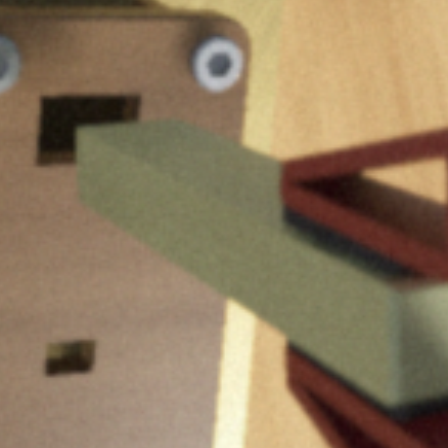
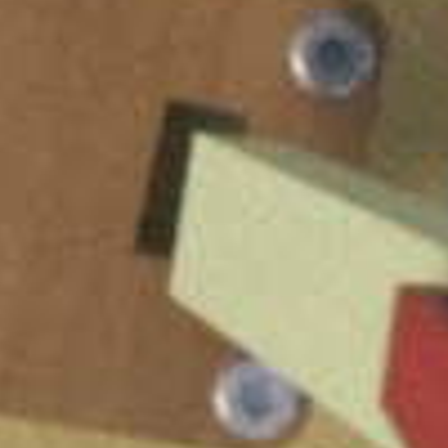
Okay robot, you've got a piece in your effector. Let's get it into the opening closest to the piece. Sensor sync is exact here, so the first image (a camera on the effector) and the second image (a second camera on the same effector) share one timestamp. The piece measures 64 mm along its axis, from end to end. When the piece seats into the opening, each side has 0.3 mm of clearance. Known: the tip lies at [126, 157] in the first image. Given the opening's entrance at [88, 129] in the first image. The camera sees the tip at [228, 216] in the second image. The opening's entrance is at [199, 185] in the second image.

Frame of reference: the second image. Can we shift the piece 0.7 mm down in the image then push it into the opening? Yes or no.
No. That move goes the wrong way. Swing the piece's rear end 7° left, pivoting on its tip. Roll it 4° clockwise, as seen from its rear end. Shift the piece 0.7 mm up in the image. Then push it straight in.
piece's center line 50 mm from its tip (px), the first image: [358, 277]
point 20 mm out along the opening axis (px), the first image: [149, 184]
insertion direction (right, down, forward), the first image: [-0.36, -0.12, 0.92]
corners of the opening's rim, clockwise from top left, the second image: [166, 98], [265, 118], [231, 272], [131, 253]
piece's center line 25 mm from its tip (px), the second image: [363, 292]
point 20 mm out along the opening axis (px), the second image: [259, 227]
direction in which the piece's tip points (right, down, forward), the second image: [-0.37, 0.01, 0.93]
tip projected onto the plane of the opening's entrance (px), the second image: [197, 194]
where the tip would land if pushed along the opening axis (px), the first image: [94, 129]
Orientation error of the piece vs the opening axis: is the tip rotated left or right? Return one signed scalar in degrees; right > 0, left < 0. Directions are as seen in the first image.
-1
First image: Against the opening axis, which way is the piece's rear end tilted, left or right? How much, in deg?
right, 1°
